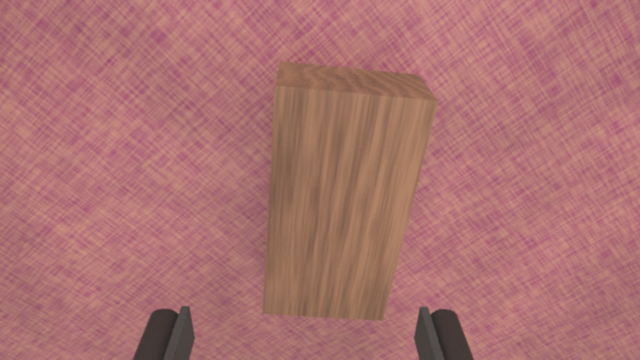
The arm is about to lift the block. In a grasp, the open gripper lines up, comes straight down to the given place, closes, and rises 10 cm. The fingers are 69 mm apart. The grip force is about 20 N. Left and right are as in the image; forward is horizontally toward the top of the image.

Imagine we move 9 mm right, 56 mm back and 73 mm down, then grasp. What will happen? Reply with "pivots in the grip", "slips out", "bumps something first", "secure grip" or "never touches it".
secure grip
